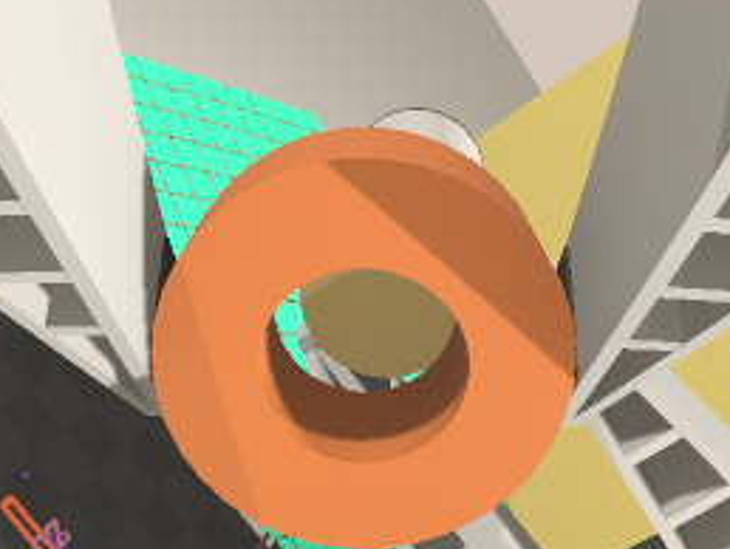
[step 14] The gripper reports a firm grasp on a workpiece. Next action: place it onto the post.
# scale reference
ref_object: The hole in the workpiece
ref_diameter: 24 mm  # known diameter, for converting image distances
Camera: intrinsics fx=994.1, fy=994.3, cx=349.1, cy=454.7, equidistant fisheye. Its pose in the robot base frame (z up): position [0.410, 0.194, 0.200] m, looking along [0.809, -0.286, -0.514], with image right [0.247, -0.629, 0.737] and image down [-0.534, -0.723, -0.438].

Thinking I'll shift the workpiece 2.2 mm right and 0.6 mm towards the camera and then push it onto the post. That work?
Not yet. Swing the workpiece's rear end 5.3° left, pivoting on its leading end. Then make that move, and slide it straight on.
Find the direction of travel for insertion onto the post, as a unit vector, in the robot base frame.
[0.98, 0.00, -0.18]
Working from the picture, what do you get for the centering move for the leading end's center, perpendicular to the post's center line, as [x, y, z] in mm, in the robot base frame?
[0.3, -1.4, 1.7]
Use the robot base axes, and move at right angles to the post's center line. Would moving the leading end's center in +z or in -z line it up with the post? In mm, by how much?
+z, 1.7 mm
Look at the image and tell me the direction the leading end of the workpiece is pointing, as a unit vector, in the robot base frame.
[0.97, 0.08, -0.23]
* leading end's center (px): (364, 308)
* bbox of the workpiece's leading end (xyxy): [182, 126, 547, 469]
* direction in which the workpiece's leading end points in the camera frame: [0.02, -0.48, 0.88]
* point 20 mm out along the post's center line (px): (372, 349)
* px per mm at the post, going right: 7.4
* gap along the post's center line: 5.0 mm
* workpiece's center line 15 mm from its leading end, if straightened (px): (352, 348)
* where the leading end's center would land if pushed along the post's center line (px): (368, 297)
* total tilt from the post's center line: 5.3°
